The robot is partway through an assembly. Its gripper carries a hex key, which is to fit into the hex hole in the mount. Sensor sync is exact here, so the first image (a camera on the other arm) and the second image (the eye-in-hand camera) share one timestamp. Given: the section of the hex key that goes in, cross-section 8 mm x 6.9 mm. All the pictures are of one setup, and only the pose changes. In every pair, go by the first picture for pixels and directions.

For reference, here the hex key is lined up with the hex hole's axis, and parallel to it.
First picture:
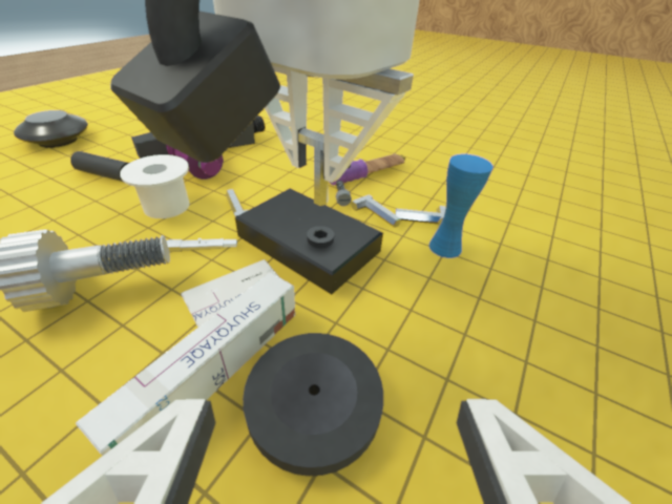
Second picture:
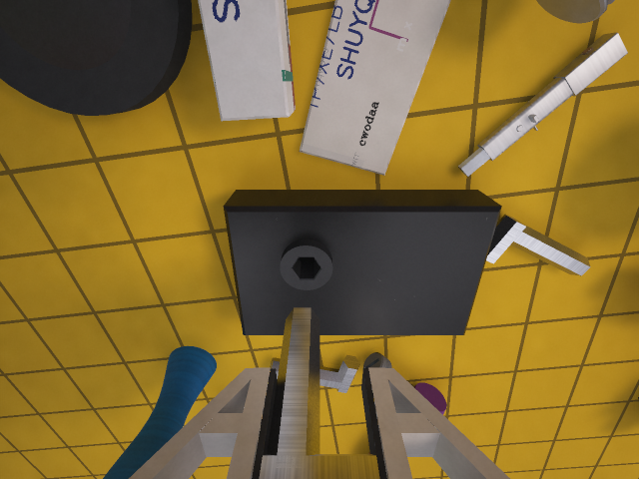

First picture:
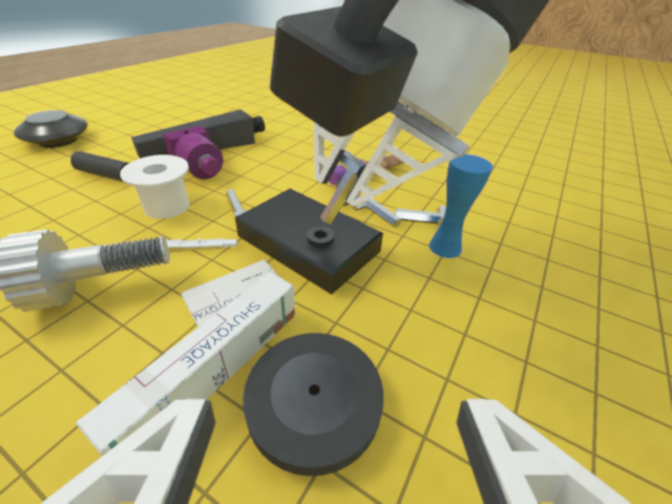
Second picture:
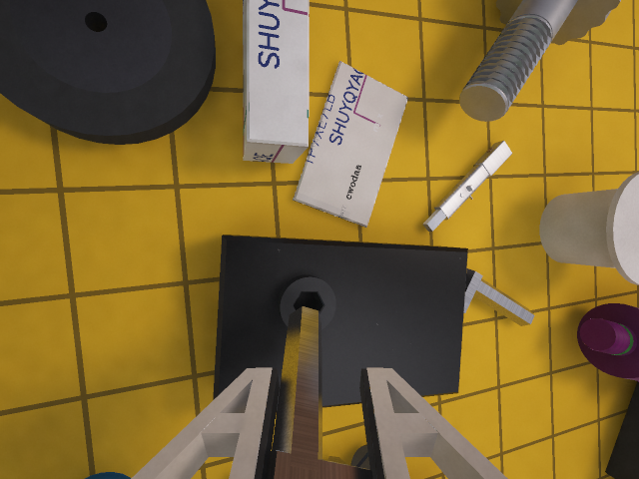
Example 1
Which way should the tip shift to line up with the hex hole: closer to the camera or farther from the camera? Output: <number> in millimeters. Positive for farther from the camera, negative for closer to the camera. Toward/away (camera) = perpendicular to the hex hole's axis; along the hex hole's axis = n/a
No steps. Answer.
2.0
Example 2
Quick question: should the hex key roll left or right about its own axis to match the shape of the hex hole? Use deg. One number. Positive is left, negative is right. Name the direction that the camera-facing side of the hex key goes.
-13
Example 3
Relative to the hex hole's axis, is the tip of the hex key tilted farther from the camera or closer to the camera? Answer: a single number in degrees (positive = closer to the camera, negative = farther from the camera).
13
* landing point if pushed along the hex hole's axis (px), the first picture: [325, 236]
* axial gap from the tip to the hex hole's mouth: 10.7 mm

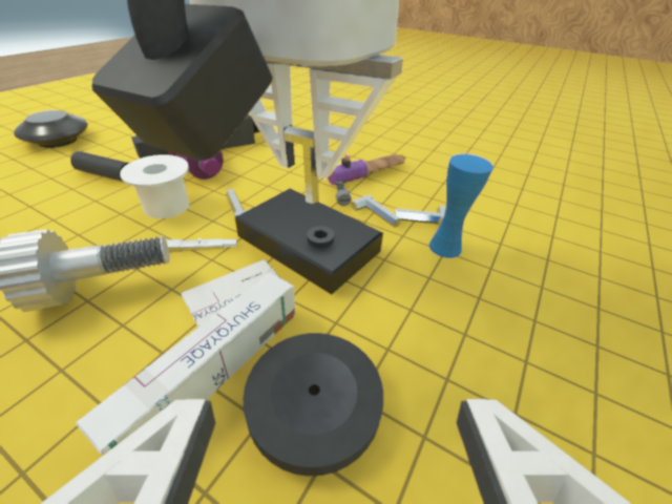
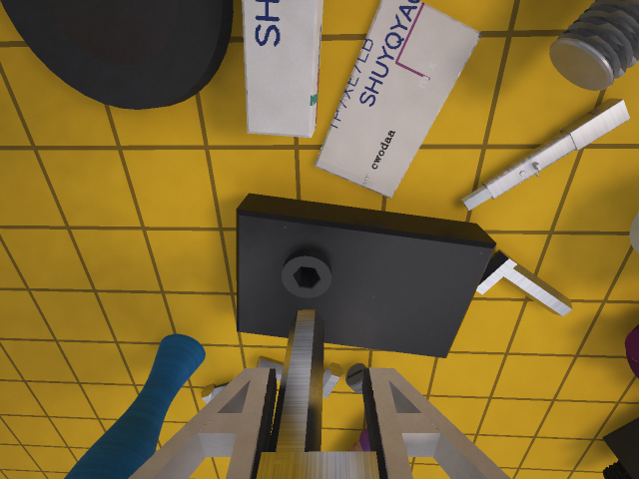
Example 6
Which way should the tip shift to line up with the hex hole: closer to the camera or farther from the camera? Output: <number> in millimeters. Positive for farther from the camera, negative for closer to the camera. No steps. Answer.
2.1
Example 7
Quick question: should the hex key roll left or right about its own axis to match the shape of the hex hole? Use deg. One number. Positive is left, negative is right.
11
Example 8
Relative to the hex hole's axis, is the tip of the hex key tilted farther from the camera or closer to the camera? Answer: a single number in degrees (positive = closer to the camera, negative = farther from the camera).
-1
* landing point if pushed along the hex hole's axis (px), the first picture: [312, 236]
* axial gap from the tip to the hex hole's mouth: 24.1 mm

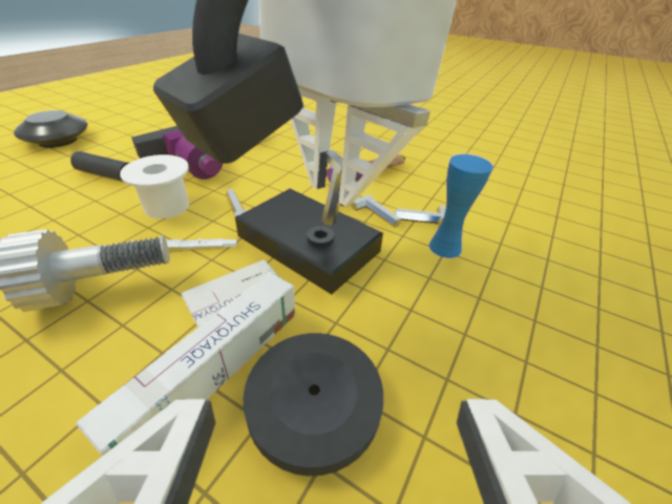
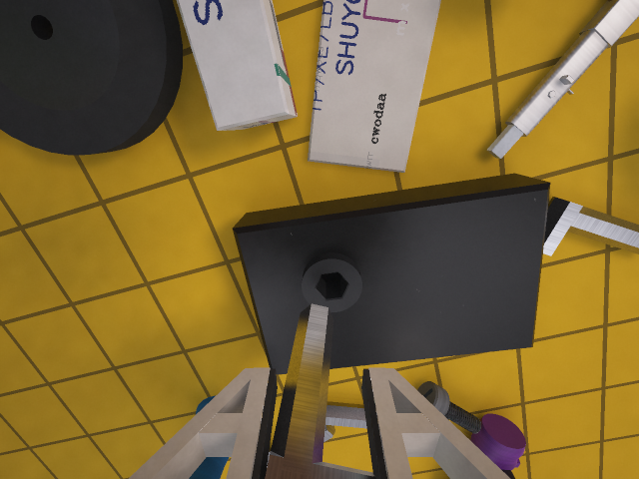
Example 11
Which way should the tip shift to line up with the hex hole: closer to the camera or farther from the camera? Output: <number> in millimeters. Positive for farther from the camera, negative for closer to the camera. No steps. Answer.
1.1
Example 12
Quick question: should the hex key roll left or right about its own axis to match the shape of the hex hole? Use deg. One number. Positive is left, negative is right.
-21
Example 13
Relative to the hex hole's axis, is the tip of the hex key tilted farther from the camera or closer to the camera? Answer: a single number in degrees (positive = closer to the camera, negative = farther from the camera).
3
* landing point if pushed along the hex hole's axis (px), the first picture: [327, 235]
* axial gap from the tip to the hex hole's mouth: 9.2 mm

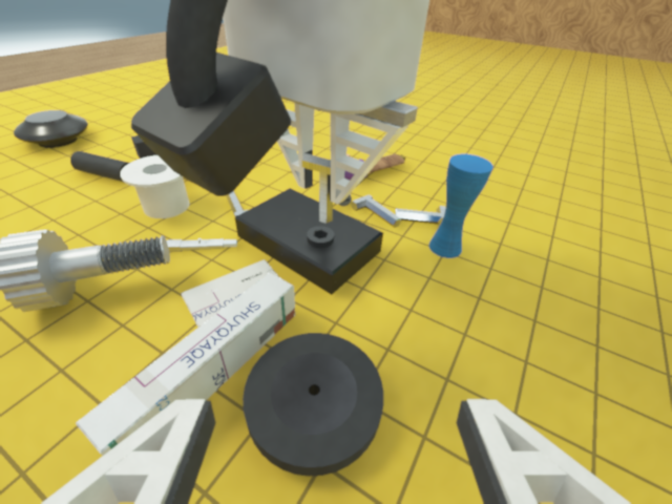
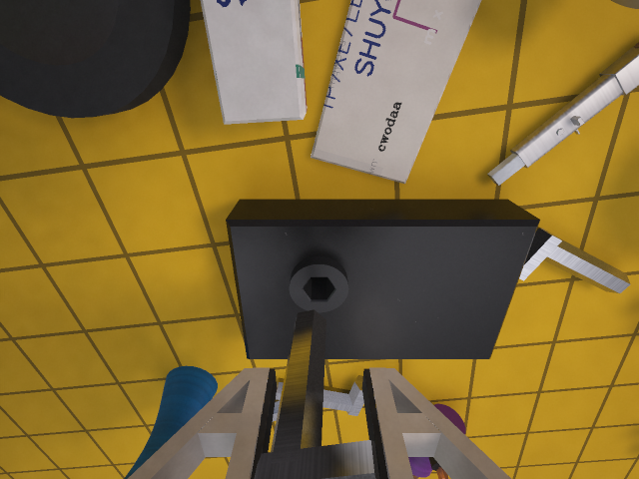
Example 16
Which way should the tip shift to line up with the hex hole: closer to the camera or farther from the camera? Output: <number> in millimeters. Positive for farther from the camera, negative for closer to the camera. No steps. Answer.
0.1
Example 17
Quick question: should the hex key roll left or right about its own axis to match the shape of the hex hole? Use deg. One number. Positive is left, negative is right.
15
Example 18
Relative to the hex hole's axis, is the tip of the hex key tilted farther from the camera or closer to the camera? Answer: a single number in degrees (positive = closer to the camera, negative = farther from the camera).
-4
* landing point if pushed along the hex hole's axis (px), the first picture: [325, 234]
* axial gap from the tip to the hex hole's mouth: 10.4 mm
